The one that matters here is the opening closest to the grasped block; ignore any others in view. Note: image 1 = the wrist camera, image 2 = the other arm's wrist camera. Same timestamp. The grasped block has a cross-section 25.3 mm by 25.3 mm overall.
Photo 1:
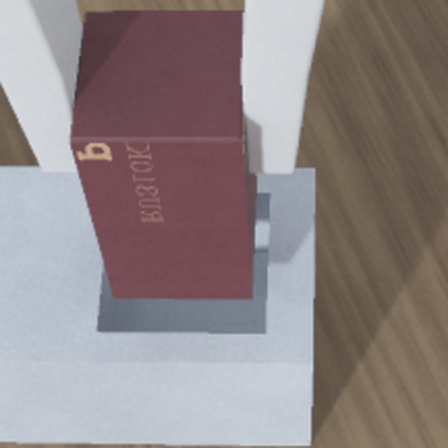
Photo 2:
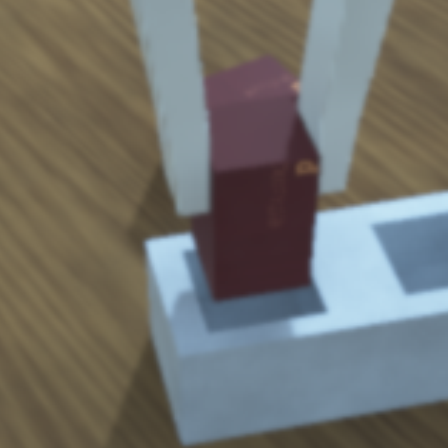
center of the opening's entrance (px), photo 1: (185, 261)
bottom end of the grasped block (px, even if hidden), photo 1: (187, 242)
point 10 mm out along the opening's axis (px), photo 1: (180, 229)
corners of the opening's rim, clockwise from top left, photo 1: (110, 192), (270, 193), (265, 333), (96, 332)
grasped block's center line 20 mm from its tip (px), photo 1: (176, 172)
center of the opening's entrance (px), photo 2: (252, 280)
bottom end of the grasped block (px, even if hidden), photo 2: (249, 262)
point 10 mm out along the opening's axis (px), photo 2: (253, 253)
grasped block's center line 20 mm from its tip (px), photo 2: (251, 205)
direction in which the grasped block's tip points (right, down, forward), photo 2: [0.06, 0.71, 0.70]
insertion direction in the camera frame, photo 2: [0.06, 0.71, 0.70]
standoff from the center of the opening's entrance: 7 mm
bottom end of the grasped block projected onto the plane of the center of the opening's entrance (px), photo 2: (248, 280)
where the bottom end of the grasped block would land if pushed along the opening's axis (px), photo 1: (190, 262)
